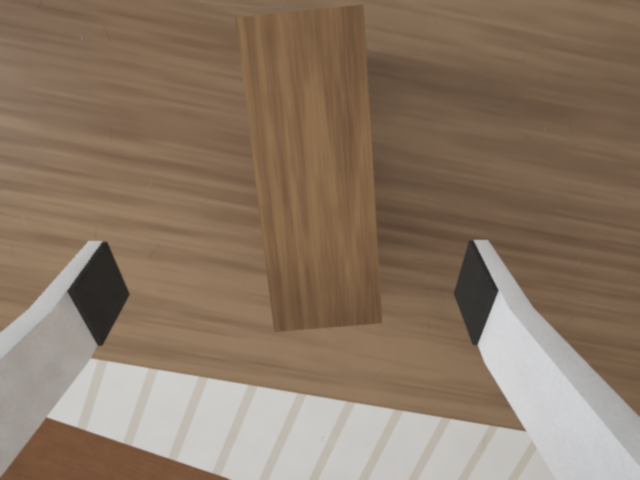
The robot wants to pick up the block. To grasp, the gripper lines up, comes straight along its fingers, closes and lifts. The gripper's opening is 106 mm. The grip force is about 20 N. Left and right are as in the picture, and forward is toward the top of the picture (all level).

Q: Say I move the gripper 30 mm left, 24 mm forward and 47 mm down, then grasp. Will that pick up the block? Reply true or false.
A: false

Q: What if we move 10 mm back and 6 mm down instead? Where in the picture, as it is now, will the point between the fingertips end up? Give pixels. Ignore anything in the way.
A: [291, 291]

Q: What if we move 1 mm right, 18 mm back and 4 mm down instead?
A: [293, 316]

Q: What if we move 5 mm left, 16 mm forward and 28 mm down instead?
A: [281, 205]

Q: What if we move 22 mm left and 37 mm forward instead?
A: [212, 147]

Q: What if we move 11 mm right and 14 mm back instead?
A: [324, 309]

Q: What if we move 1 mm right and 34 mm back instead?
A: [293, 367]

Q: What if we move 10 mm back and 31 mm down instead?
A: [296, 270]
